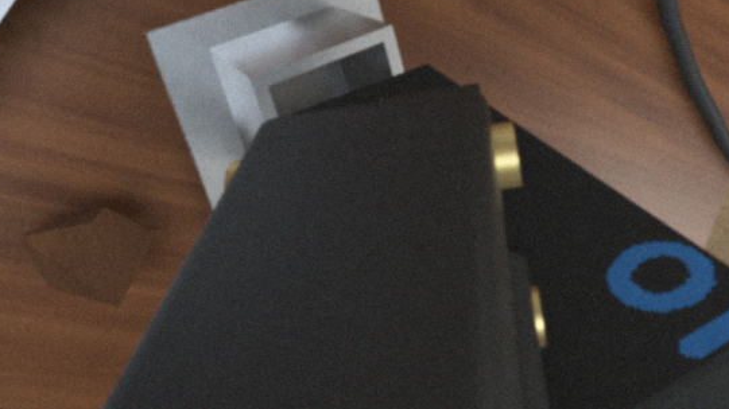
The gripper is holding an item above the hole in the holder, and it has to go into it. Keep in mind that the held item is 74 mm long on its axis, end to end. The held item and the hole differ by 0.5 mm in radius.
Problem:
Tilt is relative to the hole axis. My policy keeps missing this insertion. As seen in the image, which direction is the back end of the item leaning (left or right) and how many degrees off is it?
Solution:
Left, 5 degrees
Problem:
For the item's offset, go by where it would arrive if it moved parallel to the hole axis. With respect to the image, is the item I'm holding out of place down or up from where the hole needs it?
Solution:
up
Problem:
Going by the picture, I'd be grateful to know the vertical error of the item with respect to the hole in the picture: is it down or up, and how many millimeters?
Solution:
Up, 2 mm
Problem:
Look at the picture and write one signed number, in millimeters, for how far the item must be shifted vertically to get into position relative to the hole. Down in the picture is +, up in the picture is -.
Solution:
+2 mm
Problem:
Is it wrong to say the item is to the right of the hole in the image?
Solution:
Yes
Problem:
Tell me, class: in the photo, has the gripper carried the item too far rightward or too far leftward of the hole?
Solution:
It has carried it too far leftward.
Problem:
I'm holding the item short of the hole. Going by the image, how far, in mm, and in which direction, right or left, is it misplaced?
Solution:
4 mm, left
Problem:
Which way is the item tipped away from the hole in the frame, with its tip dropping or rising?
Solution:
rising
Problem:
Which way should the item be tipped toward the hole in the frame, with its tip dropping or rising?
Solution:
dropping
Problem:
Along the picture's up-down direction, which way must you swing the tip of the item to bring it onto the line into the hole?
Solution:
Downward
